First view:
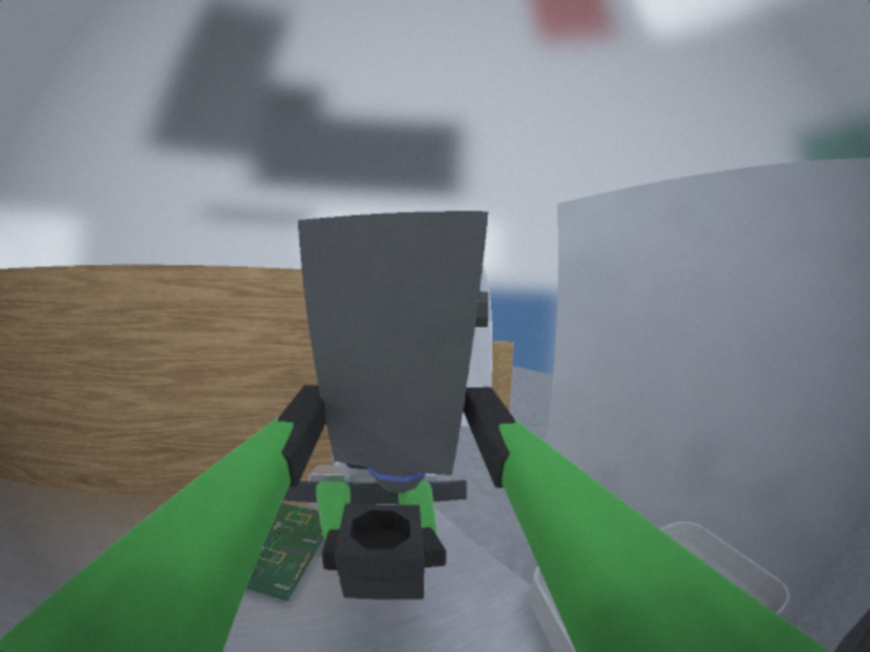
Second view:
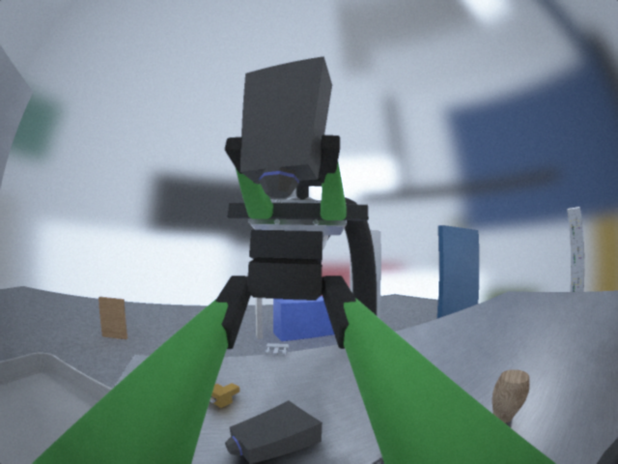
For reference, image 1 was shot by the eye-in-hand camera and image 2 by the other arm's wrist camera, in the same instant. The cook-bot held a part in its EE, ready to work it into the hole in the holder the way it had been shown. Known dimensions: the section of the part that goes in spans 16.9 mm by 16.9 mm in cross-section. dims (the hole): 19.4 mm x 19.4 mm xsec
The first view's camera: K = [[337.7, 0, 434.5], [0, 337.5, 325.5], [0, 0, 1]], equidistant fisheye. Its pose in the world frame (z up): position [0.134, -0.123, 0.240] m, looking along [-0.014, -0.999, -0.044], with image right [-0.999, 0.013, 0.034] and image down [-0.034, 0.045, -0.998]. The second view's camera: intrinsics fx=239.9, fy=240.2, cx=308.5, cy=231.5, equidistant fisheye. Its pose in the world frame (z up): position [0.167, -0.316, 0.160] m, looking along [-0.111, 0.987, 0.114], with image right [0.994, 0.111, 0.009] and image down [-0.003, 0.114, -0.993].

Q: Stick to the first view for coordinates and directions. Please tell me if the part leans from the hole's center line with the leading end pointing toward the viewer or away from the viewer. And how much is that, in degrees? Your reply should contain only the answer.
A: 4° toward

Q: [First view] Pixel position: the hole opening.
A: [380, 528]

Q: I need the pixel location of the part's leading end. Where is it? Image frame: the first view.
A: [399, 483]

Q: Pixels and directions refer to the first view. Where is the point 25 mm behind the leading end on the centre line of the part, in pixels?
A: [397, 405]

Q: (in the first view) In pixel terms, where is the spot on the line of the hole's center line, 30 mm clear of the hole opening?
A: [375, 454]

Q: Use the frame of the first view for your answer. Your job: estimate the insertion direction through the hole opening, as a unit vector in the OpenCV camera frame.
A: [-0.03, 0.99, 0.17]

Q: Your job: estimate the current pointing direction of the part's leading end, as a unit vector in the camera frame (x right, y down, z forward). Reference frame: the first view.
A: [-0.01, 0.99, 0.10]

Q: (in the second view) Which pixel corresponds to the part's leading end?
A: [277, 194]

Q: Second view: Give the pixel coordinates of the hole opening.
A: [290, 237]

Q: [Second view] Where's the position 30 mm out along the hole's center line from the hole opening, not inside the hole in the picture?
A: [293, 174]

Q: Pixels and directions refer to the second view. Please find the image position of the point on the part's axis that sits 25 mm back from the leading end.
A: [282, 146]

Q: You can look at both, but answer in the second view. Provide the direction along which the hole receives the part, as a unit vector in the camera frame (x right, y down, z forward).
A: [-0.03, 0.97, -0.24]

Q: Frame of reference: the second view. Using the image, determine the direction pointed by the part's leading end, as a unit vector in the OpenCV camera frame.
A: [-0.04, 0.98, -0.17]

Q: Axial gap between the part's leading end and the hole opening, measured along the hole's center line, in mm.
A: 19.9 mm

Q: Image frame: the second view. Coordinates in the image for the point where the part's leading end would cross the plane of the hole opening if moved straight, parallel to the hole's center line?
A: [275, 237]

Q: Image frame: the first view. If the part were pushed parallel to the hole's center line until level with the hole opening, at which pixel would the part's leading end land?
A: [400, 529]
